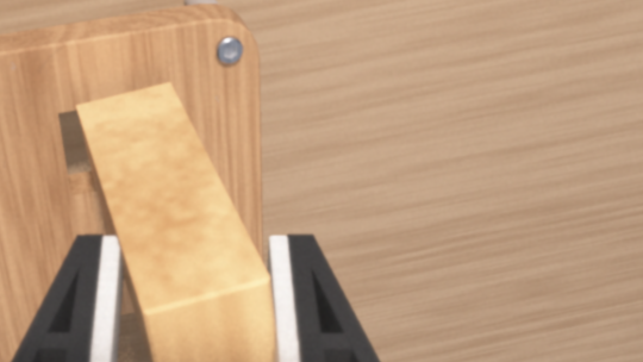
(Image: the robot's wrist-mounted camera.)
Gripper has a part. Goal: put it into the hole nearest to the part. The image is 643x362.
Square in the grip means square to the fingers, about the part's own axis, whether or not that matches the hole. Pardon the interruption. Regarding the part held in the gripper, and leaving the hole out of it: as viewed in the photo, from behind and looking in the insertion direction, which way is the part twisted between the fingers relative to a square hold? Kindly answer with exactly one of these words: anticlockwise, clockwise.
anticlockwise
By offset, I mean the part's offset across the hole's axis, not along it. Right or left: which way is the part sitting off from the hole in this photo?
right
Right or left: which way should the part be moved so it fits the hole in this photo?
left
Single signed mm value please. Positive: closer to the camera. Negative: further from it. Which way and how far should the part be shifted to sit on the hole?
-3.7
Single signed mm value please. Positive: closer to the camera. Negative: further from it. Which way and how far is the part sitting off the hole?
3.7
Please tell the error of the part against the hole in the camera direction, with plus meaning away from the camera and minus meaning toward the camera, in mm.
-3.7 mm
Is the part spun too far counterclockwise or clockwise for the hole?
Counterclockwise
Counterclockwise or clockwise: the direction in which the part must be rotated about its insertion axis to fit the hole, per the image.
clockwise
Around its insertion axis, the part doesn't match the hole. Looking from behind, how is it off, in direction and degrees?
Counter-clockwise by 4.6°
